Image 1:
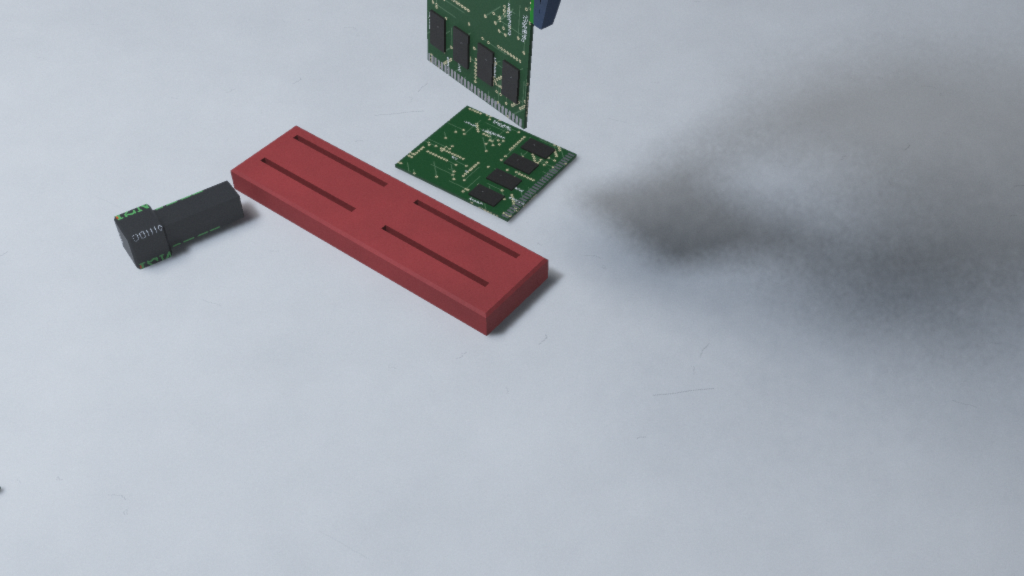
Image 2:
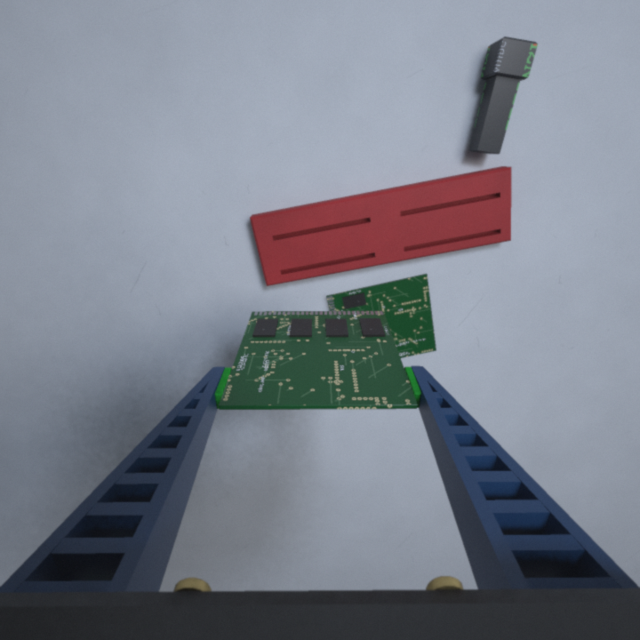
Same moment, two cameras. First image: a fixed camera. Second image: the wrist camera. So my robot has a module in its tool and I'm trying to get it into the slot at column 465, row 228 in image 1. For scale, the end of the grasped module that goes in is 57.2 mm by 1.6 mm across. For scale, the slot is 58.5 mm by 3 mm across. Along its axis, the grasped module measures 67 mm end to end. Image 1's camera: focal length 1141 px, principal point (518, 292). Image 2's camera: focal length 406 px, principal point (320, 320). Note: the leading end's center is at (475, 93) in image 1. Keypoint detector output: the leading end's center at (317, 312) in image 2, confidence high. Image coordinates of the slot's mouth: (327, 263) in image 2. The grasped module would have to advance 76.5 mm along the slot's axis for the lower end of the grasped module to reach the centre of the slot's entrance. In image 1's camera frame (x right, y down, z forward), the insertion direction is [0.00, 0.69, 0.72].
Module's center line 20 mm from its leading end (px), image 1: (476, 49)
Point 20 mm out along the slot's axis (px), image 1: (463, 193)
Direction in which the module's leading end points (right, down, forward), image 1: [-0.05, 0.69, 0.72]
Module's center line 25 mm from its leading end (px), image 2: (317, 339)
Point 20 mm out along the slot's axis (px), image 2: (329, 272)
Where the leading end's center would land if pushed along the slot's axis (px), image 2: (314, 266)
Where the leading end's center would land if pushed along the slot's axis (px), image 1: (480, 236)
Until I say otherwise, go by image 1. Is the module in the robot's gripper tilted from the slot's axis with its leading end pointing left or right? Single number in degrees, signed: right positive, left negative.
-2.8
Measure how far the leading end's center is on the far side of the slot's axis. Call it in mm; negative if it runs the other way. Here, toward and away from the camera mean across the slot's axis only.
-6
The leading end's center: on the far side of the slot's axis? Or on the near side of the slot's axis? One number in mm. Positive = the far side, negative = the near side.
-6
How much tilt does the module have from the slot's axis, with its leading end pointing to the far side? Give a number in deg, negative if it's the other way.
-0.1
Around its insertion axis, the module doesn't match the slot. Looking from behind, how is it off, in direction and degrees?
Clockwise by 10.3°
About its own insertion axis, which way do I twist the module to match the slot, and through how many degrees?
Counterclockwise, through 10.3 degrees.
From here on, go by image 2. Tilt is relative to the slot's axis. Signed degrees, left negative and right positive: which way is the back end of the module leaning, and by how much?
-2.0°
